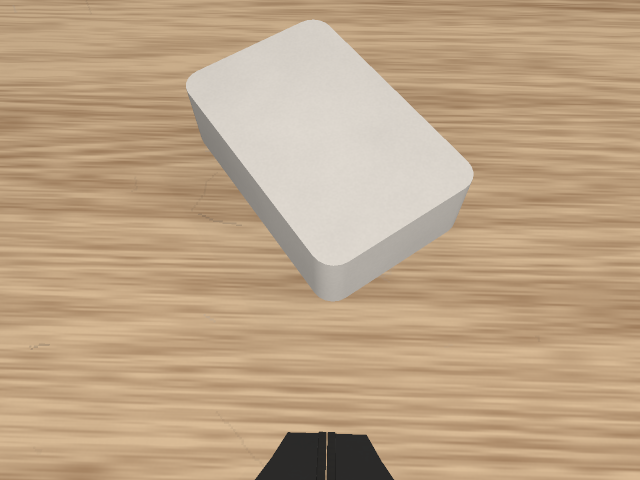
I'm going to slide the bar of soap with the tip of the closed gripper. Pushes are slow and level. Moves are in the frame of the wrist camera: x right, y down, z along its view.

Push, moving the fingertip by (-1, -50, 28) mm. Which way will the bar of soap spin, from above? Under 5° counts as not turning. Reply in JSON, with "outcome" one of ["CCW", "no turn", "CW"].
{"outcome": "no turn"}
